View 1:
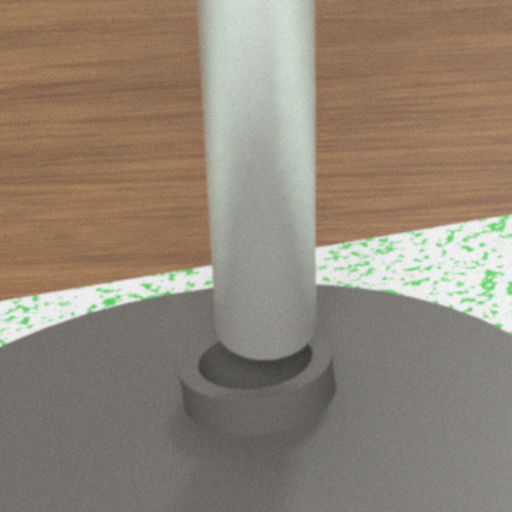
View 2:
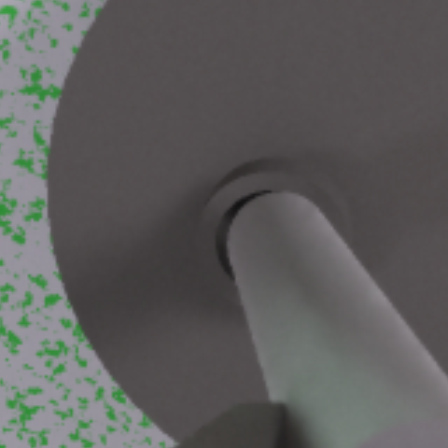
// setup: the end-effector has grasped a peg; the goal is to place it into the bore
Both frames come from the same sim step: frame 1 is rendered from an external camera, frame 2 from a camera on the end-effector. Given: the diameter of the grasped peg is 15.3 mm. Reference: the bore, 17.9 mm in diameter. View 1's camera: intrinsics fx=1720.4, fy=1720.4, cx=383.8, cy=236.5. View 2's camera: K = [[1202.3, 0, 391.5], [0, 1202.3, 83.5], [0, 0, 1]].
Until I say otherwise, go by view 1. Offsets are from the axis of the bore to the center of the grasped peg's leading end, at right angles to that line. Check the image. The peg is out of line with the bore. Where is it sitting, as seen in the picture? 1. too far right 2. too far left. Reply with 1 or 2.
1
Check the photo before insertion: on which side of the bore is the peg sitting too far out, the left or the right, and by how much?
The right, 2.3 mm
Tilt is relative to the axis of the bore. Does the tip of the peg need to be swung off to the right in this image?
Yes.
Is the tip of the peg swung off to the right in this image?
No.
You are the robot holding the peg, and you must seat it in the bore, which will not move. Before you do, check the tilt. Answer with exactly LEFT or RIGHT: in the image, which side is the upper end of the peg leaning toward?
RIGHT
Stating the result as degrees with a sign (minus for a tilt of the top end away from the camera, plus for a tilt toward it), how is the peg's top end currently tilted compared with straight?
+16°
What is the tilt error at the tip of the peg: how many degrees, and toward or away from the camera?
16° away from the camera
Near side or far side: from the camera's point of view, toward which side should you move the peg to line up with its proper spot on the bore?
Far side
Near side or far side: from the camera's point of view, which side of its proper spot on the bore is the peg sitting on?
Near side
